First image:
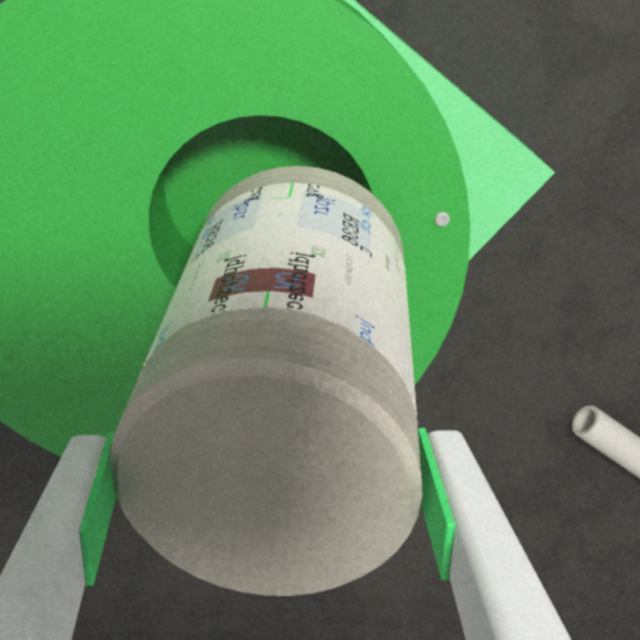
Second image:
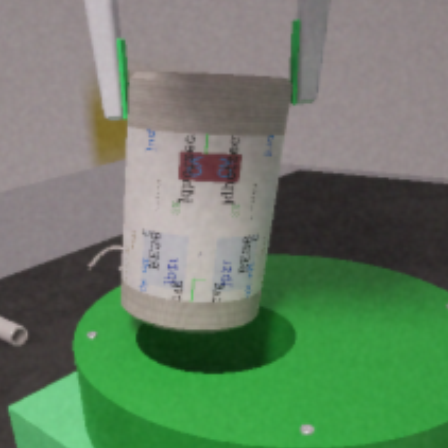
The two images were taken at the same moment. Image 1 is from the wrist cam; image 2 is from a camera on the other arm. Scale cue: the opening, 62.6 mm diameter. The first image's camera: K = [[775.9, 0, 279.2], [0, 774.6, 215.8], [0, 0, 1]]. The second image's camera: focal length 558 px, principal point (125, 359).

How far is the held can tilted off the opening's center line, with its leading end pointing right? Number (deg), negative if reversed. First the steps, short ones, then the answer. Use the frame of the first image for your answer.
Leading end at (300, 257)
50 mm back along its center line: (281, 373)
If it were straight, that would be at (308, 357)
The difference has a component of 27.5 px left
At about 4.8 px/mm, that's 27.5 / 4.8 = 5.7 mm
Its tail end leans asin(5.7 / 50) = 7° that way, so its leading end points right
Answer: 7

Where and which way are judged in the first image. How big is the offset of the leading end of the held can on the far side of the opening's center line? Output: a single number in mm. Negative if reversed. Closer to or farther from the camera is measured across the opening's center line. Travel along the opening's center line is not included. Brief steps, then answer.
The first image: leading end at (300, 257), opening at (262, 226)
The second image: leading end at (188, 308), opening at (214, 332)
Let g be the gap along the axis, d the offset away from the first image's camera, and s the offset to the right in the first image
s ≈ 10.1 mm
In the first image it looks 8.0 mm out along the axis: 0.38 g + 0.92 d - 0.06 s = 8.0
In the second image it looks 10.1 mm out along the axis: 0.89 g + 0.46 d - 0.01 s = 10.1
Solving: g = 8.4 mm, d = 5.9 mm
Answer: 5.9

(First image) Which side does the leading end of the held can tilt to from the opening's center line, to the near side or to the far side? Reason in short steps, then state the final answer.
If it were straight, the held can would be seen about 25° from end-on
It's seen about 29° from end-on
Its tail end leans 29 - 25 = 4° to the far side, so its leading end points to the near side
Answer: Near side

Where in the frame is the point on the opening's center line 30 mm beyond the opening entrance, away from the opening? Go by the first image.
(261, 273)

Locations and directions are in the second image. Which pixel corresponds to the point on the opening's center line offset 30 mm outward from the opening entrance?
(213, 261)

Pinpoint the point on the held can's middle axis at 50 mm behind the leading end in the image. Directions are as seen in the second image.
(200, 179)

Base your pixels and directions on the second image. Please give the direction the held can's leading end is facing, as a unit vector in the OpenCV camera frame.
[-0.04, 0.90, 0.44]

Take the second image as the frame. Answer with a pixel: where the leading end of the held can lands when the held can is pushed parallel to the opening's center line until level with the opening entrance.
(188, 326)

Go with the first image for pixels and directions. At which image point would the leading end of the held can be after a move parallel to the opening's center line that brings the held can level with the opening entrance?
(299, 244)
